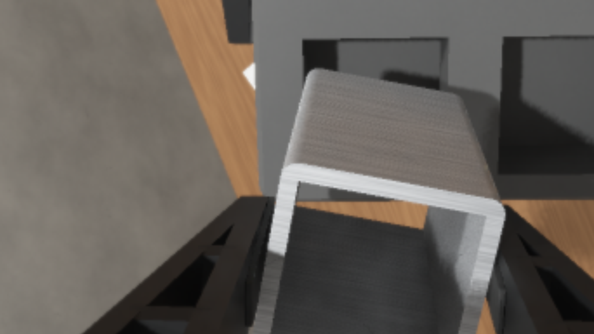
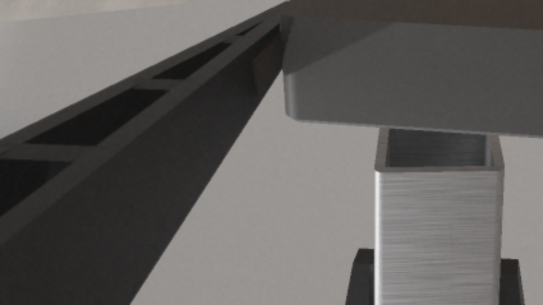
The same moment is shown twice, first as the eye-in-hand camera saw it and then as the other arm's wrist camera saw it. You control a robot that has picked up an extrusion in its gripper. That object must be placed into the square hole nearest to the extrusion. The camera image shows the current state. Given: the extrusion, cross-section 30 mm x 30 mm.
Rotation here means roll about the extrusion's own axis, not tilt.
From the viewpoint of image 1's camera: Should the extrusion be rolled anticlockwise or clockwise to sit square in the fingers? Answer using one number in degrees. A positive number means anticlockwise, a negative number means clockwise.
9
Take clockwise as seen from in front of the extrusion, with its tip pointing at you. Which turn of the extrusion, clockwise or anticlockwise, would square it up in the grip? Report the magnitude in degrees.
Clockwise, 9°
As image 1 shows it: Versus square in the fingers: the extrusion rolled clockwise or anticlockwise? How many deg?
Clockwise, 9°
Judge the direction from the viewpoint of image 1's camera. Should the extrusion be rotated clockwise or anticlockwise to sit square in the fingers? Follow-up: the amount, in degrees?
Anticlockwise, 9°
